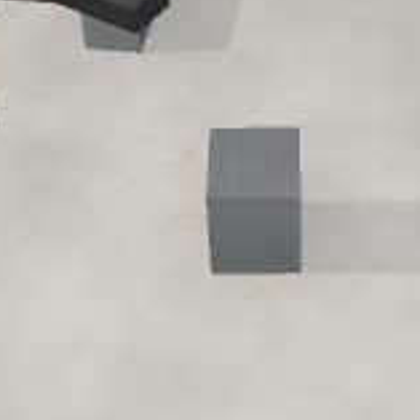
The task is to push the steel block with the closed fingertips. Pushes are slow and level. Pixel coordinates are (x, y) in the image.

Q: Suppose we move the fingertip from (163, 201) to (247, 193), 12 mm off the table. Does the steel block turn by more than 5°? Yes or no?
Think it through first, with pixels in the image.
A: In the image, it goes mostly right.
The center of mass is at (255, 200). Projected to the push's height, it's at (255, 217).
The push's line passes above the center of mass.
Pushing right, above the center of mass, turns it clockwise.
Answer: Yes
